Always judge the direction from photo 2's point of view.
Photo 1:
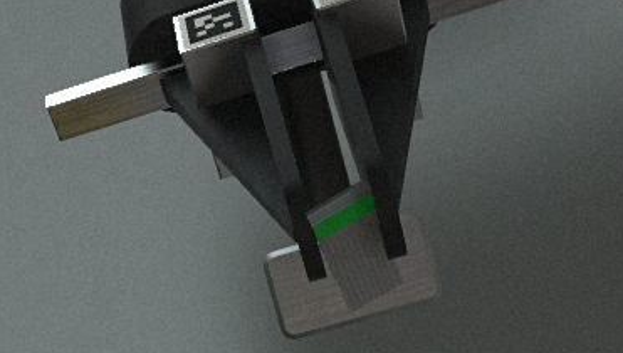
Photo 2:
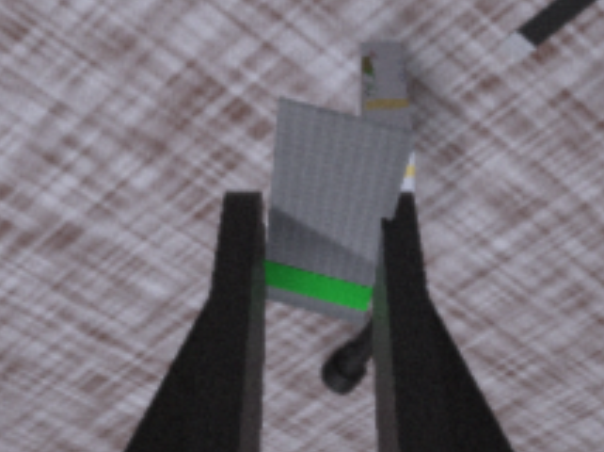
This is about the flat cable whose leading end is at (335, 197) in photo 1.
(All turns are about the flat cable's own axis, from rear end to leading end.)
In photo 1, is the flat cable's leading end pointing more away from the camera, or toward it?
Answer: toward

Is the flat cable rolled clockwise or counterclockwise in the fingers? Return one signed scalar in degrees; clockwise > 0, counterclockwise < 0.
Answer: +14

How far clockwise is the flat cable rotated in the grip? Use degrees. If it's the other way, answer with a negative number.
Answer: +14
